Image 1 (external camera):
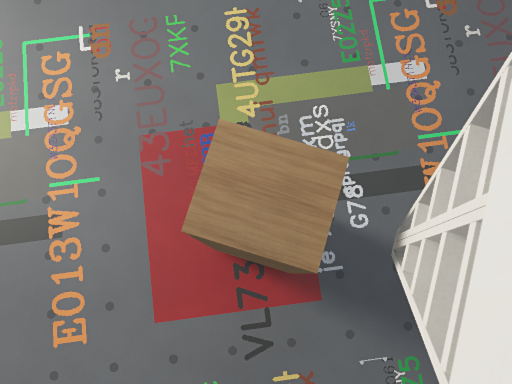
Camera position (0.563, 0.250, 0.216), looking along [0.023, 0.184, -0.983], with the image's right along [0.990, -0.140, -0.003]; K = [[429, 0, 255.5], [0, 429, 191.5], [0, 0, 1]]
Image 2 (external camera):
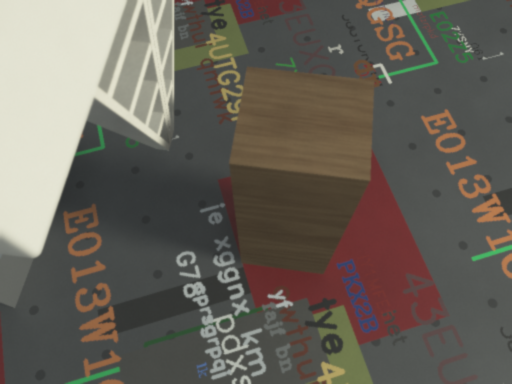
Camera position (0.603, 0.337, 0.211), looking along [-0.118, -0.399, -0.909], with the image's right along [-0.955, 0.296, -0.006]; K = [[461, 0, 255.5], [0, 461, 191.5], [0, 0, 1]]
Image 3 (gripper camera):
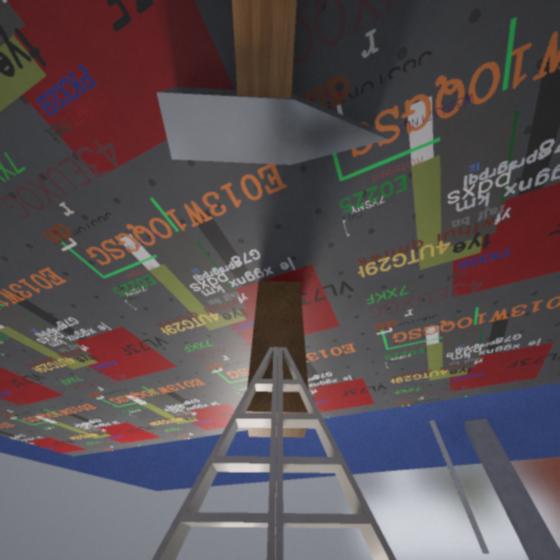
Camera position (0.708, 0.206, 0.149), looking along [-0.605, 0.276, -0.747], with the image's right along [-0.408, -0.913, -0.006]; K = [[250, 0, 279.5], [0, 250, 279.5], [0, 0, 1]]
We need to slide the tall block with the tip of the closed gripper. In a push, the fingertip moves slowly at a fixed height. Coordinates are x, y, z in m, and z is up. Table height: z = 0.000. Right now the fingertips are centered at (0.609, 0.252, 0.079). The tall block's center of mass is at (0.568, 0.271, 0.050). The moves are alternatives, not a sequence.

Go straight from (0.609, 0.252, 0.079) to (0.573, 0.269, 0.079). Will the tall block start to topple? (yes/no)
yes

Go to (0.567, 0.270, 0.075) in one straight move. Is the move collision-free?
No.

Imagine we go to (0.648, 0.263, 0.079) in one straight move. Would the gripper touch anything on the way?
No.
